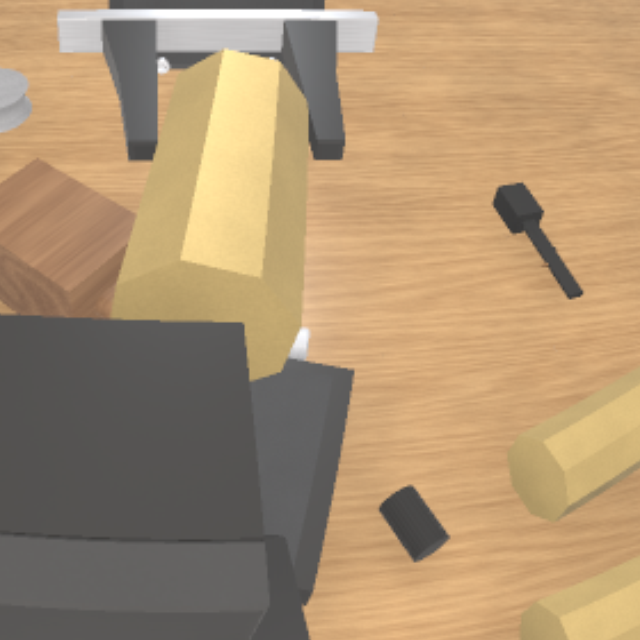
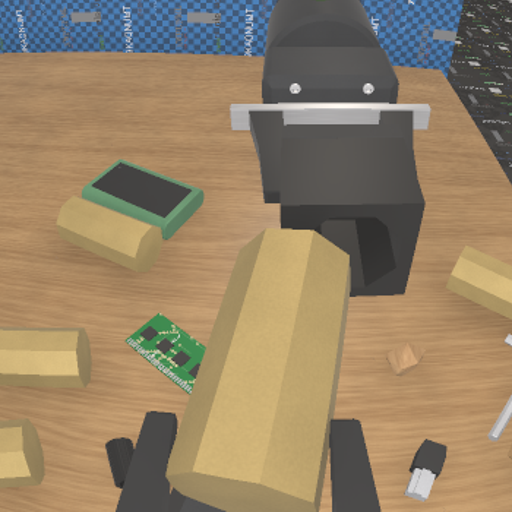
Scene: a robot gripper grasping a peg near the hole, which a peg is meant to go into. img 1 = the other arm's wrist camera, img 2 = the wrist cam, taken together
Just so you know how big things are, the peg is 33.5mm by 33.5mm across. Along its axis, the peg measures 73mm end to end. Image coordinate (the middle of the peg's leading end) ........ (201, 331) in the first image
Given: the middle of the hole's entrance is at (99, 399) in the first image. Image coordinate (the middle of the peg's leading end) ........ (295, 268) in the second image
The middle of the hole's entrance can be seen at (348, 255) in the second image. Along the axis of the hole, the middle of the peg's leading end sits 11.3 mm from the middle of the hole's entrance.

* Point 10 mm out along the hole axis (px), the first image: (102, 355)
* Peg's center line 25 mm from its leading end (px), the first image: (217, 238)
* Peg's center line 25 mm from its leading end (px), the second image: (280, 334)
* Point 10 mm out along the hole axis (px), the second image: (351, 277)
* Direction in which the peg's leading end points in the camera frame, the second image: [0.17, -0.58, 0.80]
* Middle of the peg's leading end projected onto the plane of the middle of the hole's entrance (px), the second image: (295, 242)
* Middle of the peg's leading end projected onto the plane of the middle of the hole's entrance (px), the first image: (204, 381)
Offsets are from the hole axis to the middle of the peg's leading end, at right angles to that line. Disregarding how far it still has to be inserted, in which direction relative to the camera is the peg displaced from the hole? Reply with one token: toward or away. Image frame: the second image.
toward
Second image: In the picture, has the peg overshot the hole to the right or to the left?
It has overshot to the left.
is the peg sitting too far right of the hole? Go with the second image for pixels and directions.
no
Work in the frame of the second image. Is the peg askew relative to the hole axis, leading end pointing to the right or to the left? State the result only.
Right
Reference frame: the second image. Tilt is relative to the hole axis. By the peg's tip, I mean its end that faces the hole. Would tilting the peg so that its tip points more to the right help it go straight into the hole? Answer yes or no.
no
